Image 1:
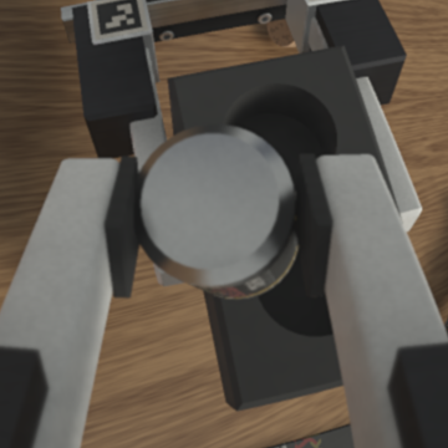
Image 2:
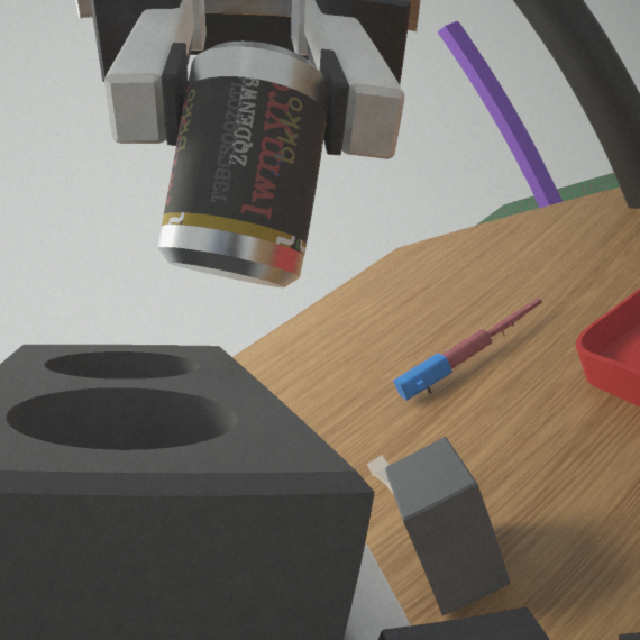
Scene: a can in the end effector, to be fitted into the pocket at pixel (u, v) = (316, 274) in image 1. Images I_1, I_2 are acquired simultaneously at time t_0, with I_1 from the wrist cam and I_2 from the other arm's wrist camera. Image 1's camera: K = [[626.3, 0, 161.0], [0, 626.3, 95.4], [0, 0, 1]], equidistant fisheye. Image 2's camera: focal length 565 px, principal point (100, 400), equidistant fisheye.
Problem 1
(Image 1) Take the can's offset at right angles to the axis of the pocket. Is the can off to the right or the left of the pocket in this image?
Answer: The left

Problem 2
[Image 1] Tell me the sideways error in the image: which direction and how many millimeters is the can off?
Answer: Left, 17.0 mm

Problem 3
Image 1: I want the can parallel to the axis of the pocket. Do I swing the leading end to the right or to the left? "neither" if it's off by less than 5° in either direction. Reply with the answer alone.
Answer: Left

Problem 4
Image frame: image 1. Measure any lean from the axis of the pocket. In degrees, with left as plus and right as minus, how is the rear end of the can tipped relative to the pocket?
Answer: +10°

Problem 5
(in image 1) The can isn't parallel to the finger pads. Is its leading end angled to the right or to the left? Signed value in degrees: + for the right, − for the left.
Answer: 8

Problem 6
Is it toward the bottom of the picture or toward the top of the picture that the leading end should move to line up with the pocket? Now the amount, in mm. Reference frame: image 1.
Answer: Down, 4.7 mm

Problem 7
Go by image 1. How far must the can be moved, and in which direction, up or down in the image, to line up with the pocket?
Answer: 4.7 mm down

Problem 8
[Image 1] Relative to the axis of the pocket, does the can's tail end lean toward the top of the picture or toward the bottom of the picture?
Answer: Down
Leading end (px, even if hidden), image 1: (238, 239)
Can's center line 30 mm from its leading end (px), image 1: (214, 207)
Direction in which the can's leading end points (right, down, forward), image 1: [0.23, 0.37, 0.90]
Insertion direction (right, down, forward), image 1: [0.06, 0.44, 0.90]
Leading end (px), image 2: (226, 274)
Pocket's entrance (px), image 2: (121, 363)
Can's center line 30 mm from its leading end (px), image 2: (258, 93)
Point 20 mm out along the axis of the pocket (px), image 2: (122, 244)
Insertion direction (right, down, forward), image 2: [0.00, 0.97, 0.24]
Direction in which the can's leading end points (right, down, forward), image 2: [-0.18, 0.96, 0.21]
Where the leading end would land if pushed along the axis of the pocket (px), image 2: (223, 373)
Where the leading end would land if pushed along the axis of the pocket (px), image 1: (234, 256)
